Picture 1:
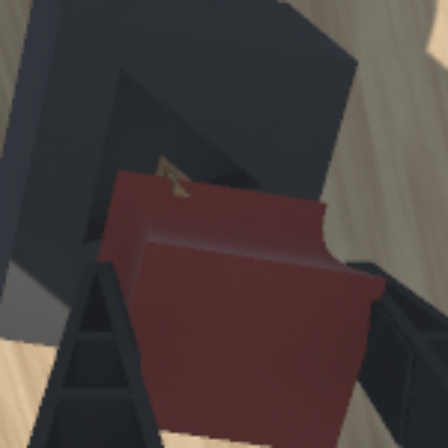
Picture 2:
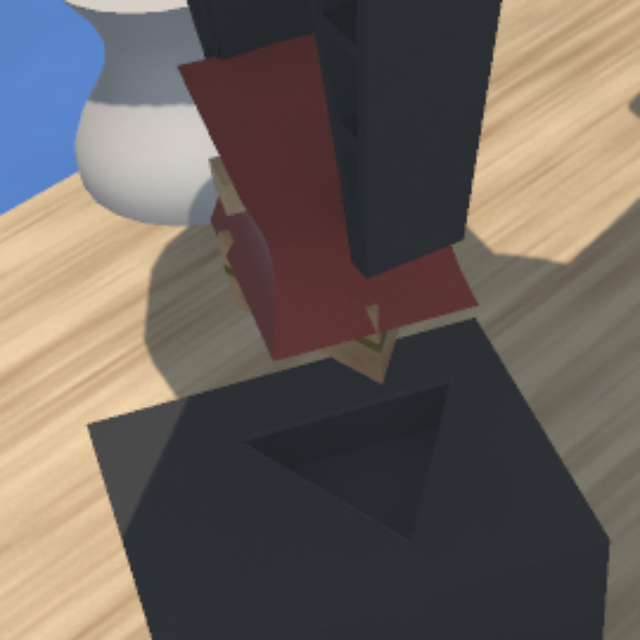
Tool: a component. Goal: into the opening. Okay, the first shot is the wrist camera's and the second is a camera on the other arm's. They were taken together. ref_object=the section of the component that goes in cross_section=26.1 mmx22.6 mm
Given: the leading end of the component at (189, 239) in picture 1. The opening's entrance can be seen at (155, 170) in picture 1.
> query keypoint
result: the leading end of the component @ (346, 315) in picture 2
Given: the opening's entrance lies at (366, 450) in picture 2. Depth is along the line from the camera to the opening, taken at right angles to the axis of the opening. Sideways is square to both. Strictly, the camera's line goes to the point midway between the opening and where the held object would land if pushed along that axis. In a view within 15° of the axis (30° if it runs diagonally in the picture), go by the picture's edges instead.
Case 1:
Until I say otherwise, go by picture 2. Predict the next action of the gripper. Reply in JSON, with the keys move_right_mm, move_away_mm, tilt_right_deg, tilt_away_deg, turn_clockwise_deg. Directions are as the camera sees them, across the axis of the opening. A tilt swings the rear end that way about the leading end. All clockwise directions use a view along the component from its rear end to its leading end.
{"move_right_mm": 0.3, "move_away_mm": 0.4, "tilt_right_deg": 0, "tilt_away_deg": 0, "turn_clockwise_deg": 0}
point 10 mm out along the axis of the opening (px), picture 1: (168, 196)
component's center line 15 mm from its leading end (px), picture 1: (214, 293)
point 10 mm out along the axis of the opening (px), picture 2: (359, 395)
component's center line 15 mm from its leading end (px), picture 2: (332, 211)
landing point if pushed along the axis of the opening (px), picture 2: (364, 452)
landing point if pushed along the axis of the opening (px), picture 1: (157, 172)
